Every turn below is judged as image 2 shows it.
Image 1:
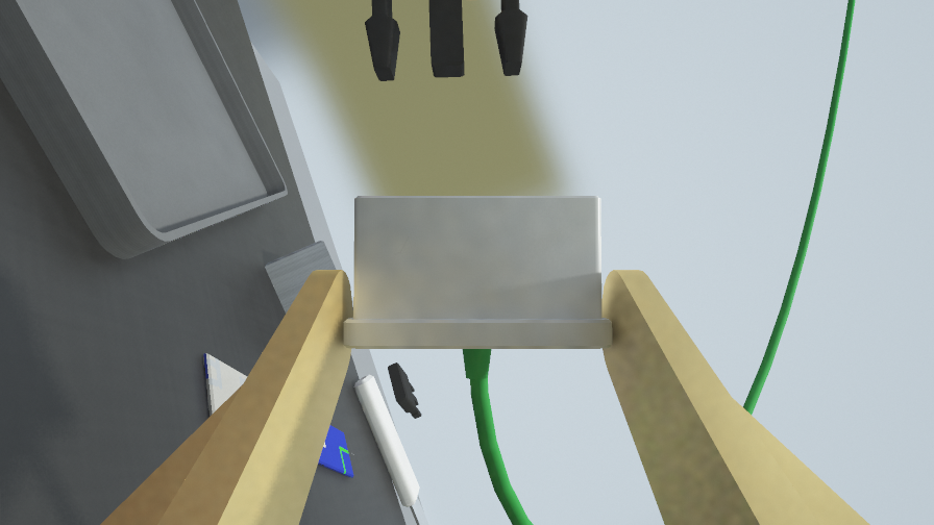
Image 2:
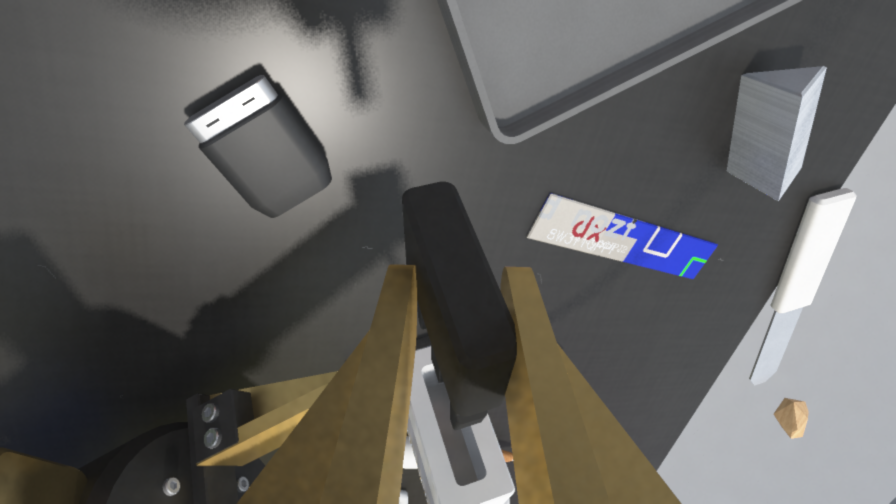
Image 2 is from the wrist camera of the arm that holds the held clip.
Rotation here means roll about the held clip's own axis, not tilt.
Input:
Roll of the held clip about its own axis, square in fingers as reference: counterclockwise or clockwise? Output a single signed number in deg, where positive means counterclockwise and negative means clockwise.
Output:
18.7
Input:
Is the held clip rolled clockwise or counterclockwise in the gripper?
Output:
Counterclockwise
